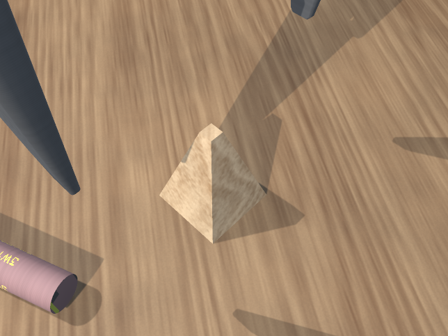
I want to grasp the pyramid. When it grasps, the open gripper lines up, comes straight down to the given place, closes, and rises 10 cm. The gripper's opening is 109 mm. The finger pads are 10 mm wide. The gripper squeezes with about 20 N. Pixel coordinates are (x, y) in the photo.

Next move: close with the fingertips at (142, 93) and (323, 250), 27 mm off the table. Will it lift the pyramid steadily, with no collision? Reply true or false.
true
